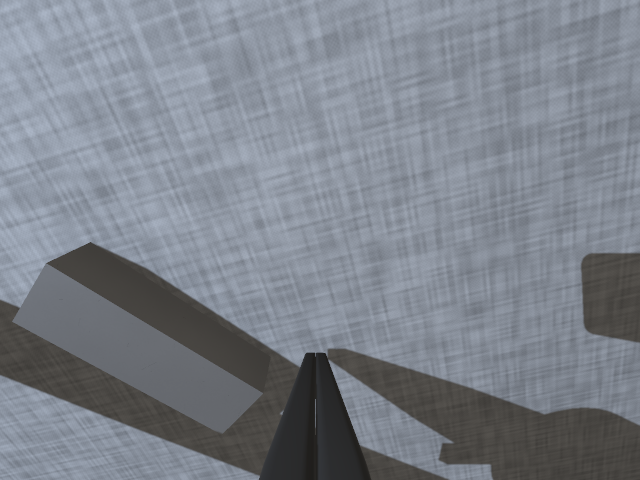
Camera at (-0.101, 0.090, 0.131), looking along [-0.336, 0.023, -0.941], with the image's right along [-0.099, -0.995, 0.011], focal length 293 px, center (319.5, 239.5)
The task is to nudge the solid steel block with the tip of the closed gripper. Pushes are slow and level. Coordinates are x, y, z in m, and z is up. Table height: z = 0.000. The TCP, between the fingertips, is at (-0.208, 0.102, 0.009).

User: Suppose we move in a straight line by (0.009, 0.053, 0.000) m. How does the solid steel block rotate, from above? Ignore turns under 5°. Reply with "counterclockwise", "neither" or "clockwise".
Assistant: clockwise

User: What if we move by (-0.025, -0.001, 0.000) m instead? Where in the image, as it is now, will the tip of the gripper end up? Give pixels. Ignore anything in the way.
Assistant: (322, 393)

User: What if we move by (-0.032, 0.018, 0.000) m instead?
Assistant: (289, 405)

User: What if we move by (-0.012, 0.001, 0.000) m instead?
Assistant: (315, 374)
